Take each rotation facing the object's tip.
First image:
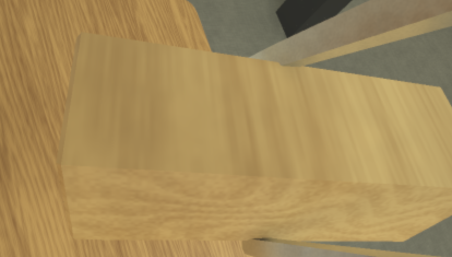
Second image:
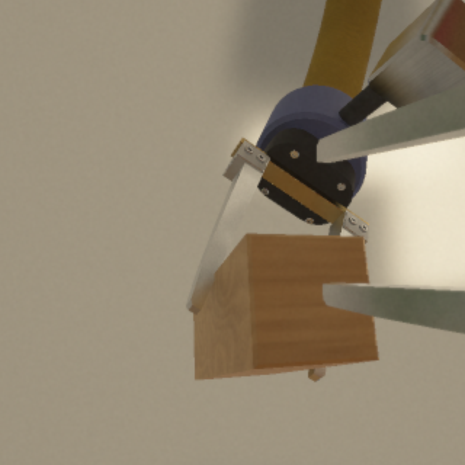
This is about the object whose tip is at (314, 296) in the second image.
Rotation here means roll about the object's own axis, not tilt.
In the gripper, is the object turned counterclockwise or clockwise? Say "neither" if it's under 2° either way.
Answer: counterclockwise
